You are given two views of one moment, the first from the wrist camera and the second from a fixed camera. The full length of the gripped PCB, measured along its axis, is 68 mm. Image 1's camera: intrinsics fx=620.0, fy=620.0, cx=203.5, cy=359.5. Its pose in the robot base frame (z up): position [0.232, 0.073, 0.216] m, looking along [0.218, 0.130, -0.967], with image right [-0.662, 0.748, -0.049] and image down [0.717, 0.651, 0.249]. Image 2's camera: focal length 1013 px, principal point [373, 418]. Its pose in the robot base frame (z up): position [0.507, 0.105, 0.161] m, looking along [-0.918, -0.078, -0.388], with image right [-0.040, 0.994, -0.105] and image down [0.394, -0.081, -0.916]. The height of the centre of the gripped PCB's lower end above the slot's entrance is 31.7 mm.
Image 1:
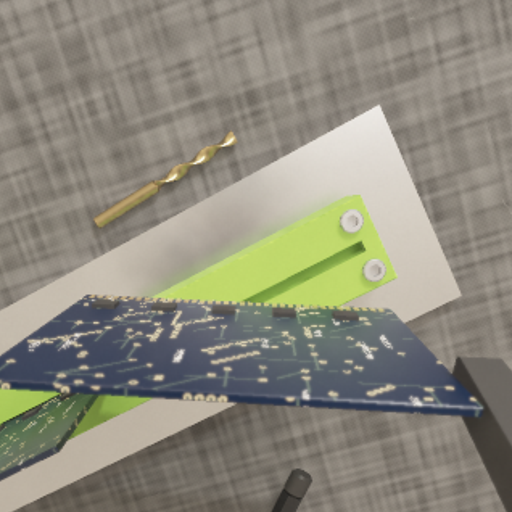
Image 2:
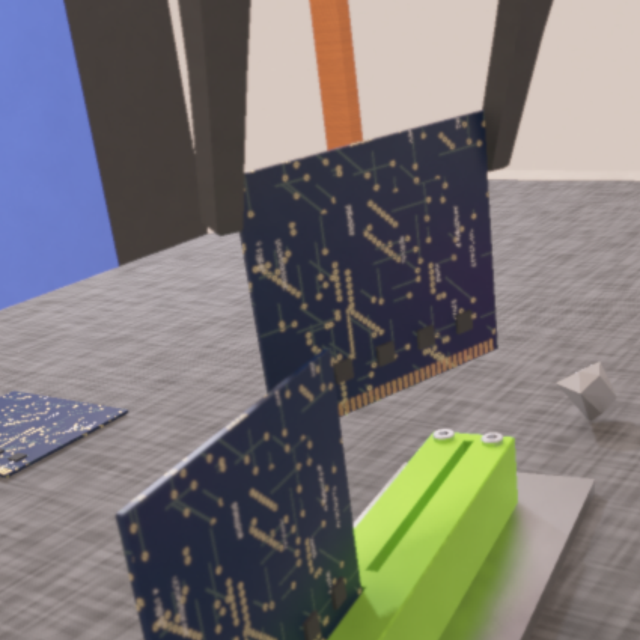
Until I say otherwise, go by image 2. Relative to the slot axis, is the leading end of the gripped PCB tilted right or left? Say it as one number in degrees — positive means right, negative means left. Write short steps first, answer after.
Leading end at [394, 392]
50 mm back along its center line: [374, 212]
If it were straight, that would be at [375, 210]
The difference has a component of 0.9 px left
At about 3.97 px/mm, that's 0.9 / 3.97 = 0.2 mm
Its rear end leans asin(0.2 / 50) = 0° that way
=> 0
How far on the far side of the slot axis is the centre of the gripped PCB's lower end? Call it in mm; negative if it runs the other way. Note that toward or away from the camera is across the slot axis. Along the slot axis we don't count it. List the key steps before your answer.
Leading end at [394, 392], slot at [425, 498]
Gap along the axis ≈ 31.7 mm
Pushed straight in, it lands at [405, 495]
Its miss has a component of 4.3 px farther from the camera
Scale that way ≈ 1.64 px/mm
Offset = 4.3 / 1.64 = 2.6 mm
=> 2.6
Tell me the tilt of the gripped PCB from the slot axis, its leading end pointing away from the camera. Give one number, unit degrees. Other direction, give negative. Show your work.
If it were straight, the gripped PCB would be seen about 68° from end-on
It's seen about 65° from end-on
Its rear end leans 68 - 65 = 3° closer to the camera, so its leading end points farther from the camera
=> 3
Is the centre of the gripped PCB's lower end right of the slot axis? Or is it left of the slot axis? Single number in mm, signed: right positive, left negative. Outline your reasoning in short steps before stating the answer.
Leading end at [394, 392], slot at [425, 498]
Gap along the axis ≈ 31.7 mm
Pushed straight in, it lands at [405, 495]
Its miss has a component of 20.2 px left
Scale that way ≈ 3.53 px/mm
Offset = 20.2 / 3.53 = 5.7 mm
=> -5.7
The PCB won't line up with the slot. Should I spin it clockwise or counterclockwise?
Spin it 30° counterclockwise.
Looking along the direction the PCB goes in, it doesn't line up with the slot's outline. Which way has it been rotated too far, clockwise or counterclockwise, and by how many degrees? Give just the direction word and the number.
clockwise 30
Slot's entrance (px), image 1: [244, 306]
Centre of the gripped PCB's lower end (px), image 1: [235, 304]
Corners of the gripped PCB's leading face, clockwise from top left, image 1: [93, 294], [383, 308], [382, 314], [93, 300]
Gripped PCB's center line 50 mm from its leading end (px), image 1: [224, 362]
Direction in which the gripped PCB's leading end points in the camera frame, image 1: [0.09, -0.29, 0.95]
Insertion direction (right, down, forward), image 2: [0.11, 0.92, 0.39]
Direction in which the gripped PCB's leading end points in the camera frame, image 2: [0.11, 0.89, 0.44]
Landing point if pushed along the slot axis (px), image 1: [235, 287]
